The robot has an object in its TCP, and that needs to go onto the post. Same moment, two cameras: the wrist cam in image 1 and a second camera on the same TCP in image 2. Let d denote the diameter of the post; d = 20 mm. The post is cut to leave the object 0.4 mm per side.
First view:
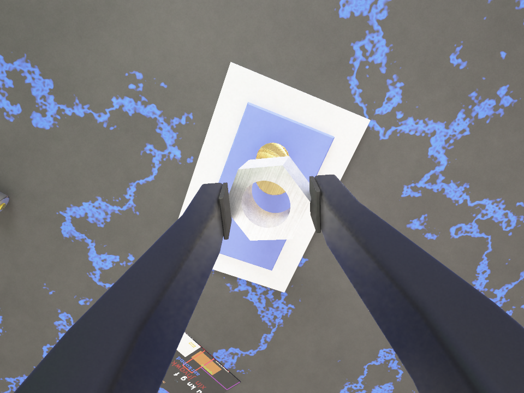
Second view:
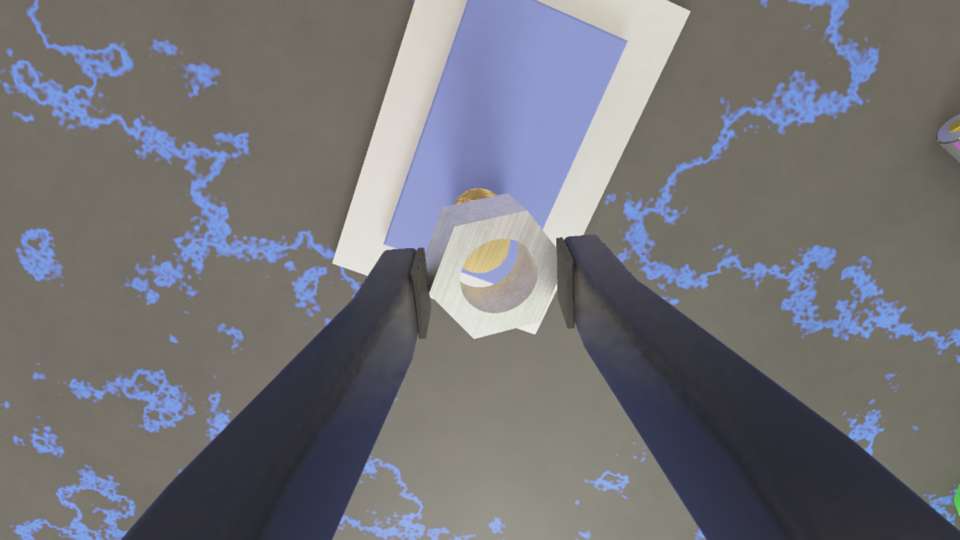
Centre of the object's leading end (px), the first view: (273, 191)
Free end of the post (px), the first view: (274, 177)
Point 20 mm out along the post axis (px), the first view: (276, 191)
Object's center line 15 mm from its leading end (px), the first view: (266, 203)
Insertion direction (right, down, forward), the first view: [-0.01, -0.36, 0.93]
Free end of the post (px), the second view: (479, 244)
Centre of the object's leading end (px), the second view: (483, 253)
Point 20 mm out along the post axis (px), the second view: (479, 267)
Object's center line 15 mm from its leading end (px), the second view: (497, 274)
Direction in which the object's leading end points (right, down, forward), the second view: [-0.24, -0.38, 0.89]
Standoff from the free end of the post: 14.4 mm
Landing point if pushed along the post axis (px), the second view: (482, 237)
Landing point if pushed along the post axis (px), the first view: (272, 181)

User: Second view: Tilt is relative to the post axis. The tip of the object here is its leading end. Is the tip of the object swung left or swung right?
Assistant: It's swung left.

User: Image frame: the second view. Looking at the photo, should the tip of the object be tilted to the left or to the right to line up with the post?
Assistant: To the right.

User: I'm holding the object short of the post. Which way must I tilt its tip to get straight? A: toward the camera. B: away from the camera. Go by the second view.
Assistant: B

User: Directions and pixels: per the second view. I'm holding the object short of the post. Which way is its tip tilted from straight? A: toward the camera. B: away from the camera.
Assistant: A

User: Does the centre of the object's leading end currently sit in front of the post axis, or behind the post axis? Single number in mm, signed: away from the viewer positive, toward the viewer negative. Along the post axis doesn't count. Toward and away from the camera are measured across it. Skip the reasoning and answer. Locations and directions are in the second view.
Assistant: -2.2

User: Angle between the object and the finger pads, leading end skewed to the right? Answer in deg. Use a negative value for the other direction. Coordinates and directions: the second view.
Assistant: -13

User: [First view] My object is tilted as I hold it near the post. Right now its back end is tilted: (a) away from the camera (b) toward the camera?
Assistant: b
